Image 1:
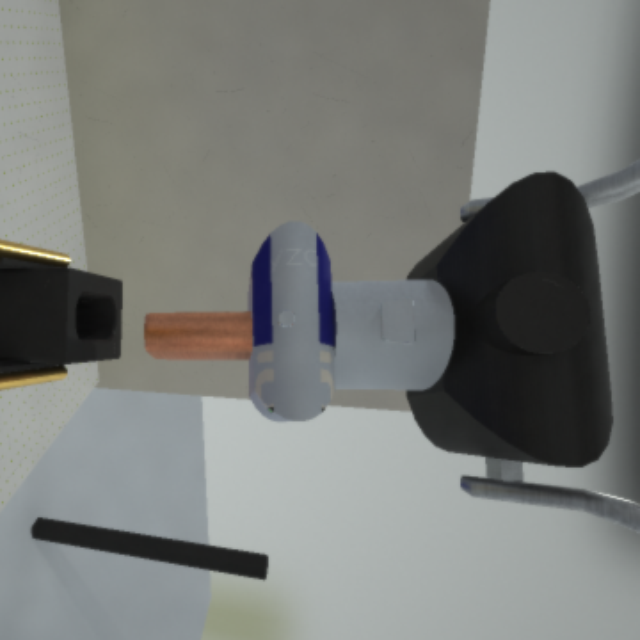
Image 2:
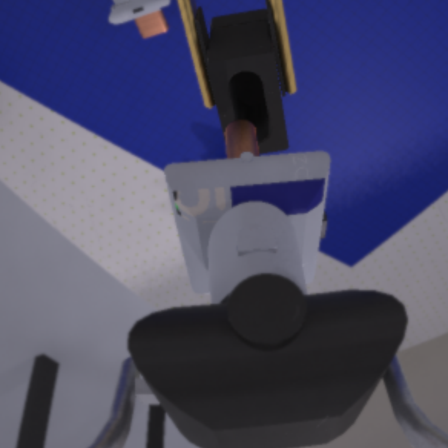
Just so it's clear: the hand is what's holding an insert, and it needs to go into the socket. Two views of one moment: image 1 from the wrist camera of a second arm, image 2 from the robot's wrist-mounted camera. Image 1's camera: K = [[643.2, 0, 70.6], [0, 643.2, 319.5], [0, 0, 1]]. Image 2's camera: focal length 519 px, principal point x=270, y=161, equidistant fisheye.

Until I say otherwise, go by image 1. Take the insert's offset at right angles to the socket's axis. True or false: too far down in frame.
True
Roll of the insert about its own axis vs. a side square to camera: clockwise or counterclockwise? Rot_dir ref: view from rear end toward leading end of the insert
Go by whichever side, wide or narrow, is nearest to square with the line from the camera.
clockwise
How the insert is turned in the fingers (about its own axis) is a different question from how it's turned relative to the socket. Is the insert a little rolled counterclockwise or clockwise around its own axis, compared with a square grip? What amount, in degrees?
0°
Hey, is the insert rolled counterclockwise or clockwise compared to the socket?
clockwise
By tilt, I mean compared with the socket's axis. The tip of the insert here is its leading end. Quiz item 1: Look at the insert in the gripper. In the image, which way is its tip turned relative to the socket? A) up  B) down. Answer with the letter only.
B
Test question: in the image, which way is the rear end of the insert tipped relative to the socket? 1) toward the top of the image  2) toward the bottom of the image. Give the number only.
1
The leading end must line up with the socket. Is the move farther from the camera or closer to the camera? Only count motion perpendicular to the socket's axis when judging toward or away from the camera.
closer
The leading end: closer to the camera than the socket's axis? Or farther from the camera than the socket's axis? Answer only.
farther
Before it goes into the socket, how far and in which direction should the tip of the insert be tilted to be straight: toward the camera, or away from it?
9° away from the camera
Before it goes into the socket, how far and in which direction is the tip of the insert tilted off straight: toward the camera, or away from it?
9° toward the camera
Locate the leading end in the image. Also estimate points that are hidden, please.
x=150, y=337
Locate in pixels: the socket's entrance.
x=97, y=317
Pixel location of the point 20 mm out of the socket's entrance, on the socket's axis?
x=189, y=320
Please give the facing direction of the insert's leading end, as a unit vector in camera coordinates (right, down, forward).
[-0.97, 0.01, 0.24]
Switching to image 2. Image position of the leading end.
x=241, y=148
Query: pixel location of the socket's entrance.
x=250, y=108
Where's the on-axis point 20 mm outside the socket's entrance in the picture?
x=252, y=152
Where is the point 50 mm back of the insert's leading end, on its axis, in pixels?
x=260, y=312
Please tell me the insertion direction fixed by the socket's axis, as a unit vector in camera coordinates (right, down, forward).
[-0.06, -0.63, 0.78]
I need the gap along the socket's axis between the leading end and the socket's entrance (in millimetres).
10 mm
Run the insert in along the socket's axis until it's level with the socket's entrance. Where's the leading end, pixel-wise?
x=240, y=127
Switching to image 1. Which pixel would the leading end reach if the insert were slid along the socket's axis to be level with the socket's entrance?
x=106, y=335
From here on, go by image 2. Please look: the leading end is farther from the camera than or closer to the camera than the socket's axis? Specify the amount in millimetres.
farther, 6 mm
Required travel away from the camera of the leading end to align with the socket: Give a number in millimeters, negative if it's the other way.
-6
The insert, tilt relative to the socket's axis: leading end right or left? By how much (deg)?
left, 3°
